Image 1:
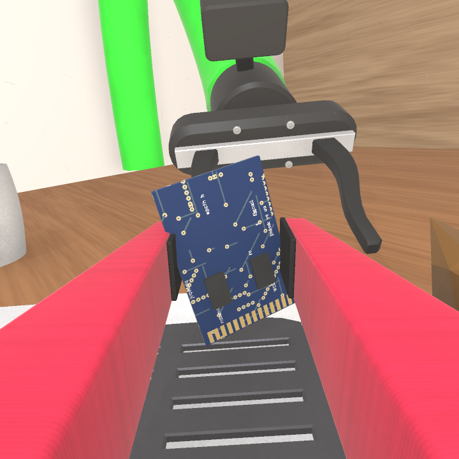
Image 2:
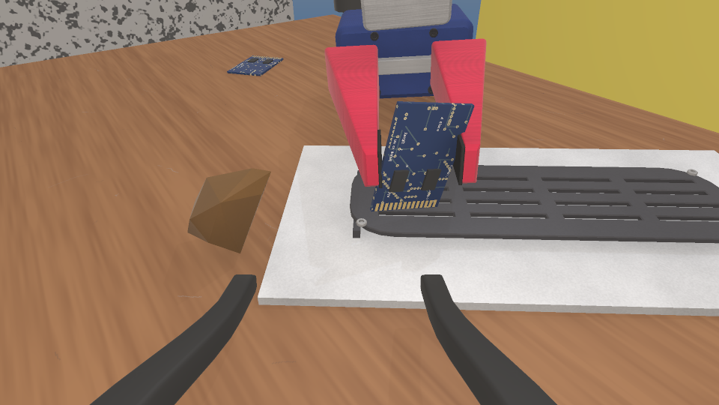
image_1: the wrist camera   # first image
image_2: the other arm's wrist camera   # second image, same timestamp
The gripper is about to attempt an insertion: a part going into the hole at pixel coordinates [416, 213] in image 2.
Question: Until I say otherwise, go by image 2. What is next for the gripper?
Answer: Swing the part's top 11° left, pivoting on its tip. Turn it 22° clockwise, as seen from its top. Shift the part 5.1 mm right and 3.8 mm farther from the camera. Then guide it straight in.
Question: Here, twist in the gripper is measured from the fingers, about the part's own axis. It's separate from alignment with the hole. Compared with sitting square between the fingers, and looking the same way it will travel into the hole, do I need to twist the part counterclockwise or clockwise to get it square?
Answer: clockwise
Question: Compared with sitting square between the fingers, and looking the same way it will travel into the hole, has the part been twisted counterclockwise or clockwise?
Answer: counterclockwise
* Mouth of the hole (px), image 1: (235, 344)
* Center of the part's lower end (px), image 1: (252, 322)
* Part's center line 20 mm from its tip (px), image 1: (234, 262)
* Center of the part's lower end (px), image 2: (404, 208)
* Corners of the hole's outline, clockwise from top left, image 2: (379, 210), (453, 212), (454, 216), (379, 214)
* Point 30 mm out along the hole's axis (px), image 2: (422, 149)
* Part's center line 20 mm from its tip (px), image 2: (417, 166)
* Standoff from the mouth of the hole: 4.9 mm
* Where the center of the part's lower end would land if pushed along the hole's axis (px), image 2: (403, 218)
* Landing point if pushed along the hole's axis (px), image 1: (253, 336)
